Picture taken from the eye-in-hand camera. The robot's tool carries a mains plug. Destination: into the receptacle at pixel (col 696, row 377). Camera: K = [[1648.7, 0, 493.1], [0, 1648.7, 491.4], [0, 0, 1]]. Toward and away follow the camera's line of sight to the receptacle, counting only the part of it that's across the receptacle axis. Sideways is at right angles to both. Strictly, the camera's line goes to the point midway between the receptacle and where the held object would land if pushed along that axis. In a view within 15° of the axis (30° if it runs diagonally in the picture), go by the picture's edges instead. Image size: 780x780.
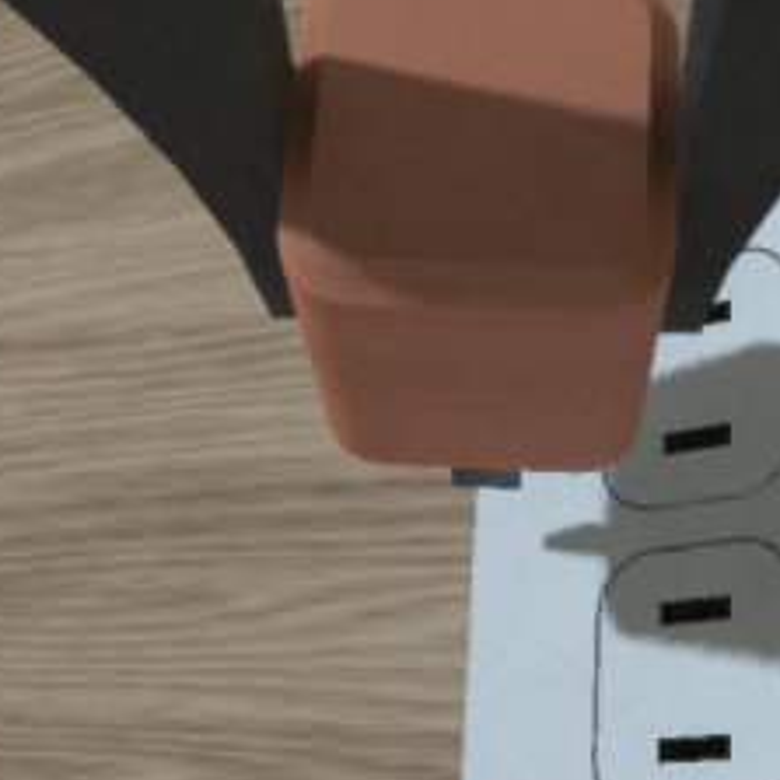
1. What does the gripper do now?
Swing the mains plug's rear end 20° down in the image and 25° away from the camera, pivoting on its tip. Move the mains plug 14.5 mm up in the image and 9.0 mm toward the camera. Then slide it straight in.
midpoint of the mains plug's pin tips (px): (490, 419)
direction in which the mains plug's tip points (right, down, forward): [0.01, 0.33, 0.94]
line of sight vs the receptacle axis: 34°
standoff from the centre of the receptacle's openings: 11.0 mm
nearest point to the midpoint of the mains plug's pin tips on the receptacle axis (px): (644, 335)
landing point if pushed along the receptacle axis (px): (548, 455)
